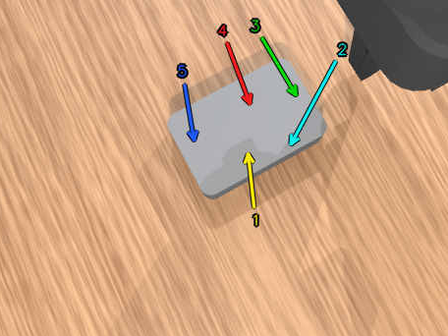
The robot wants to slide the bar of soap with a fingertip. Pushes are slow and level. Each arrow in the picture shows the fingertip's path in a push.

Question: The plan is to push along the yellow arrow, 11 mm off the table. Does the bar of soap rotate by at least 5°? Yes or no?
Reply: No
